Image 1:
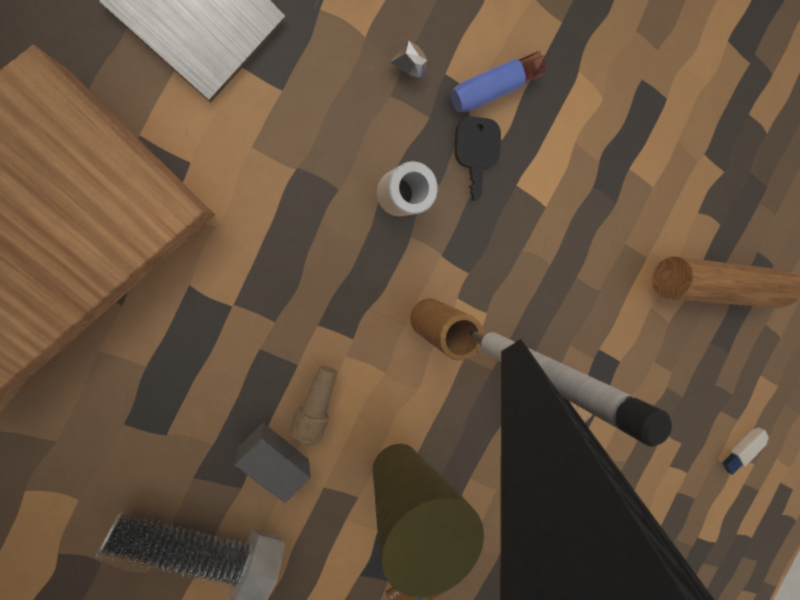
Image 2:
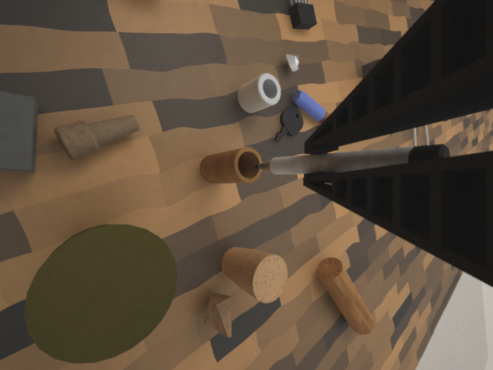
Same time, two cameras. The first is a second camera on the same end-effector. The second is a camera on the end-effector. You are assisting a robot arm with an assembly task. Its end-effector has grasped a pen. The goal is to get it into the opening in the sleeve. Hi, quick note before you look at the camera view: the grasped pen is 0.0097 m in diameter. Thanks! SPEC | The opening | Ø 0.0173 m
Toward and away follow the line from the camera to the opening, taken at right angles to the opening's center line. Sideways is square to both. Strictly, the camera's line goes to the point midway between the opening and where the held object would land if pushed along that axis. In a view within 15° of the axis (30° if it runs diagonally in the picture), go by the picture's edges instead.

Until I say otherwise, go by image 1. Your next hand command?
Tilt the pen's tail end 2° toward the camera, pivoting on its leading end. Move the pen 4 mm down in the image. Then guide it straight in.
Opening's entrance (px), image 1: (462, 337)
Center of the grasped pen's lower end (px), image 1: (470, 332)
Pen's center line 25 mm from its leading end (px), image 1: (498, 347)
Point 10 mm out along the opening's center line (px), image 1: (471, 343)
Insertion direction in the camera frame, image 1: [-0.27, -0.15, 0.95]
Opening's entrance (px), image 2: (249, 165)
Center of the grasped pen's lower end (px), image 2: (254, 166)
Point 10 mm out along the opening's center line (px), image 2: (259, 163)
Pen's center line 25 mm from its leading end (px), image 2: (283, 165)
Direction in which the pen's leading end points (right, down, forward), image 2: [-0.61, -0.03, 0.79]
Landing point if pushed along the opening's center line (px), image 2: (254, 166)
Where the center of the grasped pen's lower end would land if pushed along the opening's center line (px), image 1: (469, 332)
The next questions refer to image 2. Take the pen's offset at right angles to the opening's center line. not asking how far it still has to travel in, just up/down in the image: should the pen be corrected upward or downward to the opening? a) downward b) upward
b
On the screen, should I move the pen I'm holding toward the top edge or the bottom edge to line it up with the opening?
top
